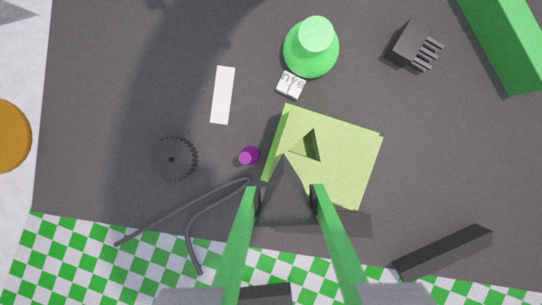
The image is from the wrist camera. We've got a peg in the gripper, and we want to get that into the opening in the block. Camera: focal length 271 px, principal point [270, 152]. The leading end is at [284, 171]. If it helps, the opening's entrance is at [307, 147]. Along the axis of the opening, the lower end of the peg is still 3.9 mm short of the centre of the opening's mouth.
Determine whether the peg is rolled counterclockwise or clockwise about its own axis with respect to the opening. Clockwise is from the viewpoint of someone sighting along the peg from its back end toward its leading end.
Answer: counterclockwise
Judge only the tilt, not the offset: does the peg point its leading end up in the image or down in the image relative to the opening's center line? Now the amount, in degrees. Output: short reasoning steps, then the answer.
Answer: Leading end at [284, 171]
50 mm back along its center line: [284, 183]
If it were straight, that would be at [285, 182]
The difference has a component of 1.4 px down in the image
At about 1.67 px/mm, that's 1.4 / 1.67 = 0.8 mm
Its back end leans asin(0.8 / 50) = 1° that way, so its leading end points up in the image
Final answer: up, 1°
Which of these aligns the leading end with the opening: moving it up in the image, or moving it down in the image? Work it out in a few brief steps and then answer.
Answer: Leading end at [284, 171], opening at [307, 147]
Gap along the axis ≈ 3.9 mm
Pushed straight in, it lands at [284, 171]
Its miss has a component of 24.3 px down in the image
Scale that way ≈ 1.26 px/mm
Offset = 24.3 / 1.26 = 19.3 mm
Final answer: up
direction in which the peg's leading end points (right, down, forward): [0.04, -0.07, 1.00]
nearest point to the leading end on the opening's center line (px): [307, 147]
